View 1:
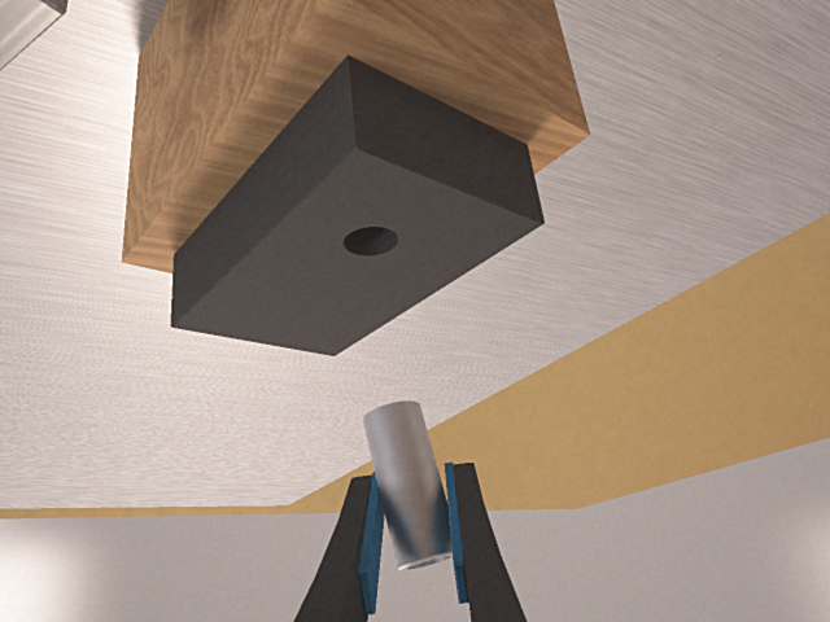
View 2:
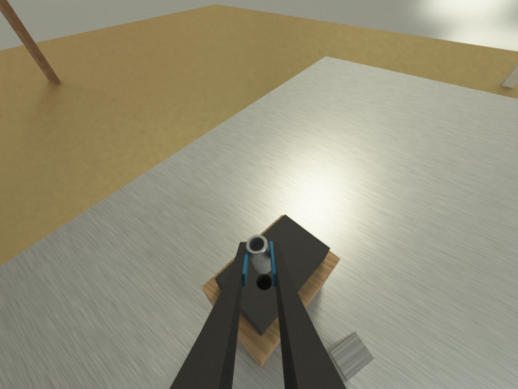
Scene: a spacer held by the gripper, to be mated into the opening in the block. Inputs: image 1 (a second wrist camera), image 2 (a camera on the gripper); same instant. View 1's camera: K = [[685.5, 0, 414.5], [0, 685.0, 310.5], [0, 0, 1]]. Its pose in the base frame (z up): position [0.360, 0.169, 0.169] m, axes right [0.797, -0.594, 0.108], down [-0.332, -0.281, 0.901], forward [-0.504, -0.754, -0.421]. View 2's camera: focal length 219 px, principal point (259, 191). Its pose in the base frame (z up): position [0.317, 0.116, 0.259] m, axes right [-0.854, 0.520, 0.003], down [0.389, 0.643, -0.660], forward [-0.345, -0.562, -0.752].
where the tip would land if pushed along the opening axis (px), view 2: (262, 286)
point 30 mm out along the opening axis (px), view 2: (265, 265)
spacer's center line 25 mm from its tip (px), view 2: (257, 245)
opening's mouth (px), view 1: (371, 241)
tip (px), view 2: (263, 264)

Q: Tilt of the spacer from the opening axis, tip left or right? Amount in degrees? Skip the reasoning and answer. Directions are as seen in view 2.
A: right, 9°

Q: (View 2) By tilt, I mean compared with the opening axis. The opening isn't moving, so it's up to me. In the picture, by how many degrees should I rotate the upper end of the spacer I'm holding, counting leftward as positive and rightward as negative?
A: -9°
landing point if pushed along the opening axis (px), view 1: (374, 233)
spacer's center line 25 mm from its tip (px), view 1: (427, 552)

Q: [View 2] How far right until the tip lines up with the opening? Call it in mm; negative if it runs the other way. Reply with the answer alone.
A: 0.9

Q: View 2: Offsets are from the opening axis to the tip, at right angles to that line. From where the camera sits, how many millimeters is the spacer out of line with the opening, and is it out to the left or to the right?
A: 0.9 mm, to the left

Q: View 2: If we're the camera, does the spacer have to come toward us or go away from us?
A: away from us

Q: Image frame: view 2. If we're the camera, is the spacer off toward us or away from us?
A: toward us
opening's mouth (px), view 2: (264, 282)
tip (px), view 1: (391, 412)
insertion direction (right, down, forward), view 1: [-0.11, -0.90, 0.42]

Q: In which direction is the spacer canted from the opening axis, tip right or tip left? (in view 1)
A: left

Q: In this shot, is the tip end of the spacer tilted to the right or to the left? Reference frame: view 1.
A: It's tilted to the left.
